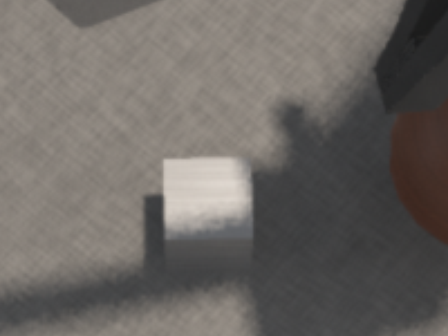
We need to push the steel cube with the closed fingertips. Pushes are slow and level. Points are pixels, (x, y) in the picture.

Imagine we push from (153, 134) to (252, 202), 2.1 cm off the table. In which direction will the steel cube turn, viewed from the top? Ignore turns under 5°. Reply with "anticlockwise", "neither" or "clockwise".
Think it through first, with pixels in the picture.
In the picture, it goes mostly right.
The center of mass is at (207, 215). Projected to the push's height, it's at (207, 209).
The push's line passes above the center of mass.
Pushing right, above the center of mass, turns it clockwise.
Answer: clockwise
